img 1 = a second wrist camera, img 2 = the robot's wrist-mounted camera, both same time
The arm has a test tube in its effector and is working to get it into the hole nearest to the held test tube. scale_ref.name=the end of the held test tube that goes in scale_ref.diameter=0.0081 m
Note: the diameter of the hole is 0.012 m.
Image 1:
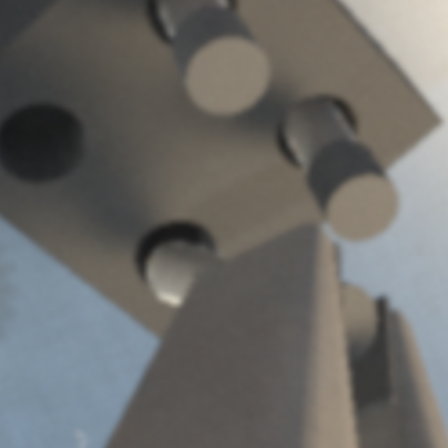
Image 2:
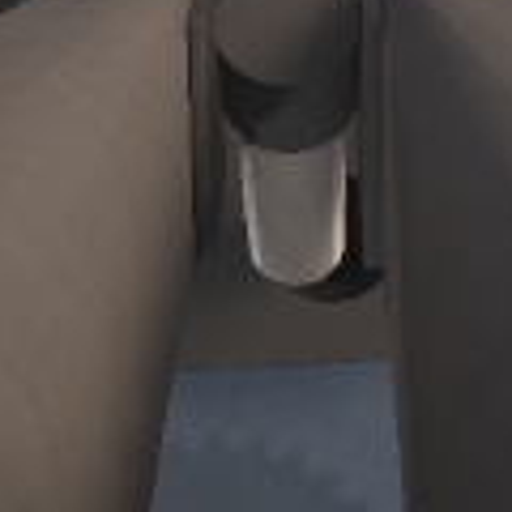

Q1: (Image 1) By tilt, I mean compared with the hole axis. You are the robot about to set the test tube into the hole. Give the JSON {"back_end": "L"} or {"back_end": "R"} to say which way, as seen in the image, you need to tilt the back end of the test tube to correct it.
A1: {"back_end": "L"}
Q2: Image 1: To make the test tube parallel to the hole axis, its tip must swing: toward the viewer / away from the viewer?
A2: Toward
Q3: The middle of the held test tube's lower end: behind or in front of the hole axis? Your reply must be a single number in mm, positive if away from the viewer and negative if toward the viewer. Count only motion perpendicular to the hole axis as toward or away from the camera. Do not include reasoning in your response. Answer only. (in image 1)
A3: -2.8
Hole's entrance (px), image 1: (176, 255)
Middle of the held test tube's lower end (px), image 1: (170, 269)
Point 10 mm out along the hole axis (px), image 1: (189, 296)
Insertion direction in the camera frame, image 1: [-0.27, -0.48, 0.83]
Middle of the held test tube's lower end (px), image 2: (296, 246)
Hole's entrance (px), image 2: (331, 238)
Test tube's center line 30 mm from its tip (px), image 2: (288, 71)
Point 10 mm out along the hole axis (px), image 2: (332, 249)
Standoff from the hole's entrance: 6.5 mm
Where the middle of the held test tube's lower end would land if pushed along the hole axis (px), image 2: (298, 239)
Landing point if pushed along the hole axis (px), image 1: (162, 243)
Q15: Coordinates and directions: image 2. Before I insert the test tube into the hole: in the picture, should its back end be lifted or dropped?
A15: Dropped
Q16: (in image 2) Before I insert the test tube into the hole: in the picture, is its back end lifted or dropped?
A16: Lifted
